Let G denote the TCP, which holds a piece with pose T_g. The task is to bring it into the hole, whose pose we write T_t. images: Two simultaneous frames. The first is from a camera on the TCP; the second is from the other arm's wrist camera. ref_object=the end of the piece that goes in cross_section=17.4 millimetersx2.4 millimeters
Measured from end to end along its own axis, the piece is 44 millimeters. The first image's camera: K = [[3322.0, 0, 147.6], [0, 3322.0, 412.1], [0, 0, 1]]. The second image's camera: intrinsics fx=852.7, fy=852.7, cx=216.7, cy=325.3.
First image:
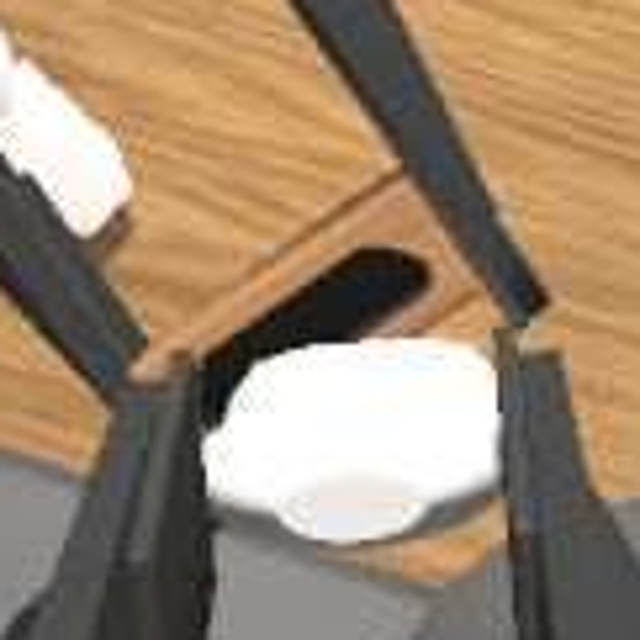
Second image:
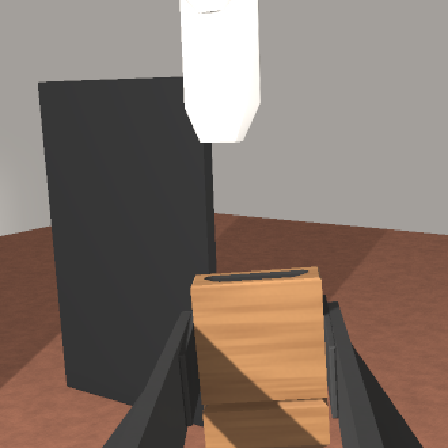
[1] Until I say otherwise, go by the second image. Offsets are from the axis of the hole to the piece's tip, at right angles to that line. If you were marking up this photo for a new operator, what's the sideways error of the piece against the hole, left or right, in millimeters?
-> Left, 5.0 mm
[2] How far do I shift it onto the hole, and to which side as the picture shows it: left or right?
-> 5.0 mm to the right
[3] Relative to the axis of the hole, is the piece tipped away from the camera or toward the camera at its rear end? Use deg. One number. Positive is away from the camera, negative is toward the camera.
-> 4
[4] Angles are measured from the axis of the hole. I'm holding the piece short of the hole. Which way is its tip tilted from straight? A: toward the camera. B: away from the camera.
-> A
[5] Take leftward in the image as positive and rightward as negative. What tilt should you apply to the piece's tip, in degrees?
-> -3°
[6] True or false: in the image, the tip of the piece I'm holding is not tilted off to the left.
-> False
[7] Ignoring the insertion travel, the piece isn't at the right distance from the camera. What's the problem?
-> It's too far from the camera.
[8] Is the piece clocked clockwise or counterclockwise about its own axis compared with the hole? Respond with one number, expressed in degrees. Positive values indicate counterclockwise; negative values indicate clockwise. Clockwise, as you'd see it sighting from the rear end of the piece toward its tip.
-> -30
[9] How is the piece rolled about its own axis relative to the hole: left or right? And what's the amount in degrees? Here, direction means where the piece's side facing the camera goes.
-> Left, 30°
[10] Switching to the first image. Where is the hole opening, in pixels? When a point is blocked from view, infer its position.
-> (303, 332)
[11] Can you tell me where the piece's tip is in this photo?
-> (367, 352)
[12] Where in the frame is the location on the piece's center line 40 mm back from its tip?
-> (353, 491)
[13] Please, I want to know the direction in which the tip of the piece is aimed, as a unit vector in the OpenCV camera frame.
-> [0.08, -0.20, 0.98]
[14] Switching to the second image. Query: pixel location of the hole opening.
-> (256, 276)
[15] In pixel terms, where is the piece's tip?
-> (219, 142)
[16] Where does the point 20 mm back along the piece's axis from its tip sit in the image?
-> (215, 31)
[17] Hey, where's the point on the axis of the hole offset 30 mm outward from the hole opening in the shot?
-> (244, 119)
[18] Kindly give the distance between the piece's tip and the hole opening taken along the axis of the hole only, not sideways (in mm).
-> 26.1 mm
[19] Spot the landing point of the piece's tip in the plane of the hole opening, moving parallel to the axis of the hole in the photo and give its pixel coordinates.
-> (230, 275)
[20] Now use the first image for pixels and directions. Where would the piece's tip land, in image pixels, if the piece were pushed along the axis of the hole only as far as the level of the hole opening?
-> (375, 315)
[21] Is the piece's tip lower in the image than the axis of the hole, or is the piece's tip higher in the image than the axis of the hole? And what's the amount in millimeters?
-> Higher, 1.3 mm
